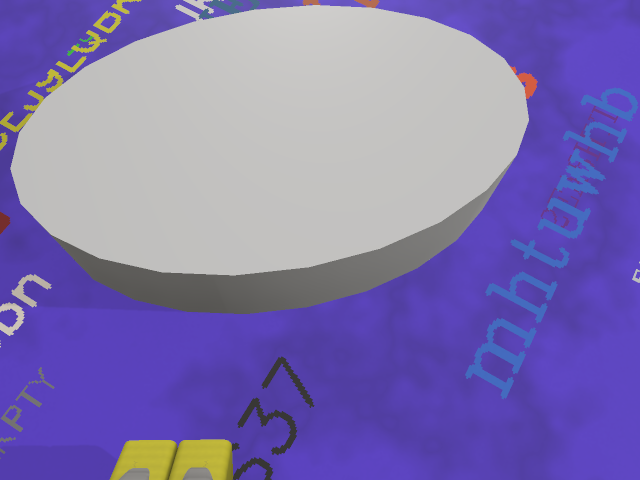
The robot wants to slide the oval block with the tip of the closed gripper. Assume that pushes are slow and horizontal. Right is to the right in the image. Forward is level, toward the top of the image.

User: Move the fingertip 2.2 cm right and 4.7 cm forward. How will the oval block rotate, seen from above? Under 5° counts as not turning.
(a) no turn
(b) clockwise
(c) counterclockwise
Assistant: c

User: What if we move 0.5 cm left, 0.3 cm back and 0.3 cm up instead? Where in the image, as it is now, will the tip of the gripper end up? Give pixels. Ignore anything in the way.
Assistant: [142, 479]
